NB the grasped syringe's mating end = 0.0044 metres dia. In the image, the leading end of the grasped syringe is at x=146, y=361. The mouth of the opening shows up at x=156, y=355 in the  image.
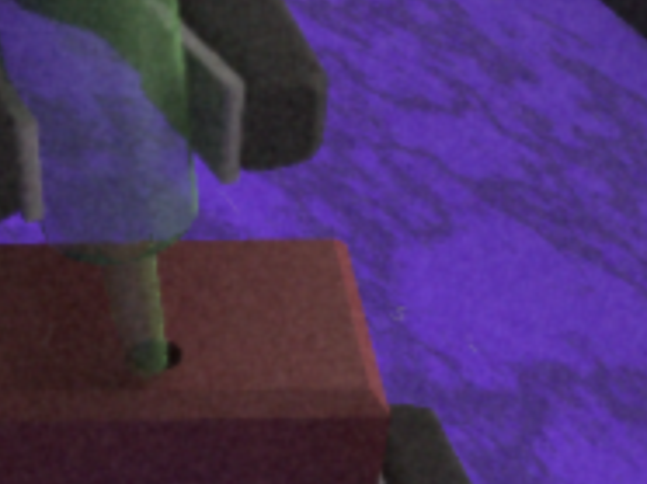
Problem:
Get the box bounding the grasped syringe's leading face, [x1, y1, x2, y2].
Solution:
[126, 346, 166, 377]
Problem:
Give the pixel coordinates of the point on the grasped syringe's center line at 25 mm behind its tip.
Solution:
x=99, y=106
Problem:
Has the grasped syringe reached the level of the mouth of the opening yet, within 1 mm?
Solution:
Yes
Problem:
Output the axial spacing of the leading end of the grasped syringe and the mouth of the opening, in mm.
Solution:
0.5 mm
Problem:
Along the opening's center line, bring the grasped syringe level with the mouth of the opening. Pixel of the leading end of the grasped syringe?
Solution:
x=146, y=366
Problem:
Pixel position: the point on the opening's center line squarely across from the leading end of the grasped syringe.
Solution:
x=155, y=350
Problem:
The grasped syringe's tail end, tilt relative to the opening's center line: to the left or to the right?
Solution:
Left
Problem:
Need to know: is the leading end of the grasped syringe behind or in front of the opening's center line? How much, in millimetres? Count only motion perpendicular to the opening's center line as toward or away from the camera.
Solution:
In front, 1.6 mm
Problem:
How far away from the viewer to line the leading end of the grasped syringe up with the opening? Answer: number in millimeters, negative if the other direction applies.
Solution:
1.6
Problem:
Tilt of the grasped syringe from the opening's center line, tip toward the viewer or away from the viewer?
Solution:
Away
